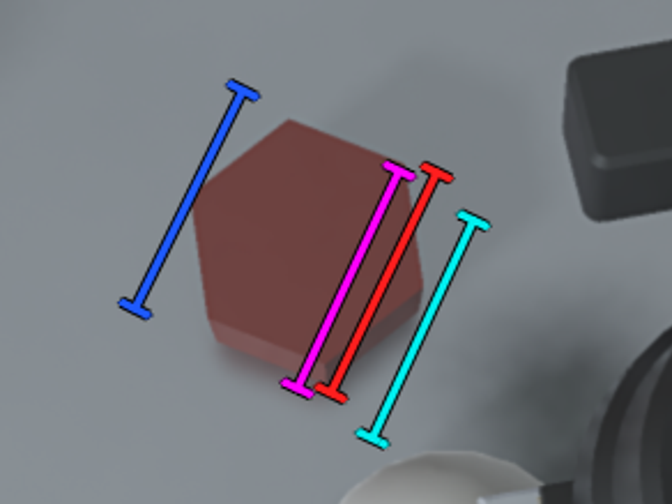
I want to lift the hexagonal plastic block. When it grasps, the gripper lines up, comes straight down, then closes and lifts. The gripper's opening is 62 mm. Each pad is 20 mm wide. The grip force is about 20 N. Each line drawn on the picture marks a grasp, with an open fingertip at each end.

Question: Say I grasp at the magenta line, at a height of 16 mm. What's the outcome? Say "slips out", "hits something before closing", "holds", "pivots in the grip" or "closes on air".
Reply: holds
